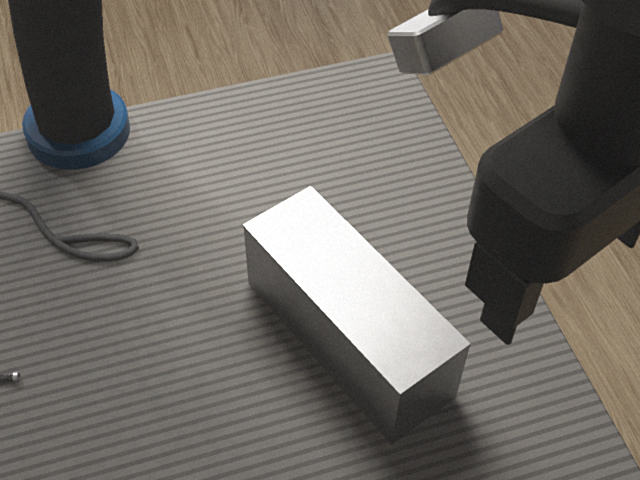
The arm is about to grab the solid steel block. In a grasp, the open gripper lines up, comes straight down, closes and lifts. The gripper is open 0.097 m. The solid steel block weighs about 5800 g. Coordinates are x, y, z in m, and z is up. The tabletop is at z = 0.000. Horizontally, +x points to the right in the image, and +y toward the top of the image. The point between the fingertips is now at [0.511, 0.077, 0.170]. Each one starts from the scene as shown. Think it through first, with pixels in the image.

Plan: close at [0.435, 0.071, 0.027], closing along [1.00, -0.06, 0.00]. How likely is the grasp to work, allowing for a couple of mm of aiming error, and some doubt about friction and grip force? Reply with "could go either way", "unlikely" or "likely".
Open fingertips: [328, 409] and [473, 417]
Their height above the table: 0.027 m
Way in: clear.
The fingers overlap it by 0.046 m from their tips.
They meet a corner or a slope.
That's too steep for friction to hold.
Answer: unlikely

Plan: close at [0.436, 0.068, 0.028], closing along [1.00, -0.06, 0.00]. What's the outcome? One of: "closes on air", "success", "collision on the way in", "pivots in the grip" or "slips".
Open fingertips: [330, 412] and [475, 420]
Their height above the table: 0.028 m
Way in: clear.
The fingers overlap it by 0.044 m from their tips.
They meet a corner or a slope.
That's too steep for friction to hold.
Answer: slips

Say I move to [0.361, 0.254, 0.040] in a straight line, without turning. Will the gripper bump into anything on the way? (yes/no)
Path of the gripper's tip: [559, 282] to [295, 193]
Height above the table: 0.170 m to 0.040 m
After 0.200 m, a finger hits the solid steel block at [282, 235].
Answer: yes
